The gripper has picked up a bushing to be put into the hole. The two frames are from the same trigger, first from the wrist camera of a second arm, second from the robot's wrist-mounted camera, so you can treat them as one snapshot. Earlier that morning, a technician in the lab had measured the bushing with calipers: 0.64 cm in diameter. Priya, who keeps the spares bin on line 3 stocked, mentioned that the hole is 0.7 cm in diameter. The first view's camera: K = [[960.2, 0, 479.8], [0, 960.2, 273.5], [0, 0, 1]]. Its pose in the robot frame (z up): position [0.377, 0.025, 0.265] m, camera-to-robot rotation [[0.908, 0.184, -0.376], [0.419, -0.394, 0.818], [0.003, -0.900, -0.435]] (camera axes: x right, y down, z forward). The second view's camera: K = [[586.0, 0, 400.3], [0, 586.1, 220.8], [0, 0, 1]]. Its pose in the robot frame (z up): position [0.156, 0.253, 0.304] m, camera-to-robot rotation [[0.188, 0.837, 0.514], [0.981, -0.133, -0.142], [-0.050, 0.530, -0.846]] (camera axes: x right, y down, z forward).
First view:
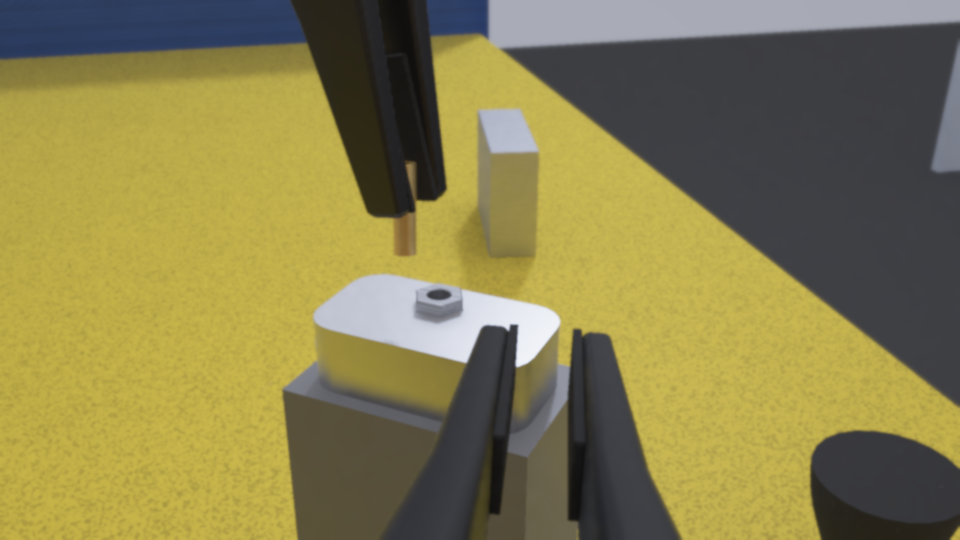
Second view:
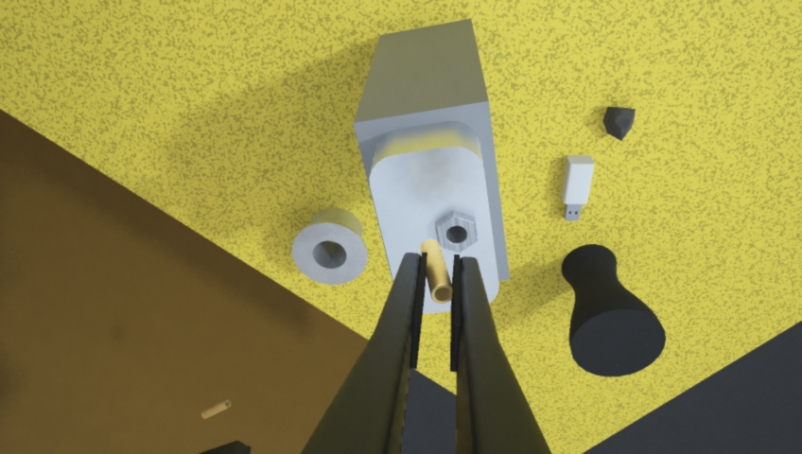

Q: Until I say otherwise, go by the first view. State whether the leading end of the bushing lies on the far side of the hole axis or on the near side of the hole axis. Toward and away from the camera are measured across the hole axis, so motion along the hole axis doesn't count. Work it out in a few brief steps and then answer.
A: The first view: tip at (405, 253), hole at (439, 294)
The second view: tip at (430, 247), hole at (456, 235)
Let g be the gap along the axis, d the offset away from the first view's camera, and s the offset to the right in the first view
s ≈ -9.3 mm
In the first view it looks 11.4 mm out along the axis: 0.89 g + 0.45 d + 0.01 s = 11.4
In the second view it looks -8.3 mm across the axis (right is positive): 0.83 d + 0.56 s = -8.3
Solving: g = 14.8 mm, d = -3.7 mm
Answer: near side
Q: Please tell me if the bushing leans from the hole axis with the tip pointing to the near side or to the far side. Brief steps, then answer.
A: If it were straight, the bushing would be seen about 66° from end-on
It's seen about 75° from end-on
Its rear end leans 75 - 66 = 9° to the far side, so its tip points to the near side
Answer: near side
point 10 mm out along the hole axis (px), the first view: (438, 262)
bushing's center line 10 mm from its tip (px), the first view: (404, 218)
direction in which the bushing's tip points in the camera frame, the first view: [-0.01, 0.96, 0.28]
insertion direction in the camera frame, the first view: [0.00, 0.90, 0.43]
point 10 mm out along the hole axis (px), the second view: (457, 252)
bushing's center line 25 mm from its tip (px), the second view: (442, 293)
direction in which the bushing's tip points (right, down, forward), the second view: [-0.09, -0.46, 0.89]
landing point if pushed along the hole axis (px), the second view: (430, 222)
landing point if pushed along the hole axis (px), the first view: (406, 301)
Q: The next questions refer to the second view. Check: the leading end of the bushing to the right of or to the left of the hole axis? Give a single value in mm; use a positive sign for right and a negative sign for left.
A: -8.5
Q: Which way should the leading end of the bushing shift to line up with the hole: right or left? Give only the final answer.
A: right
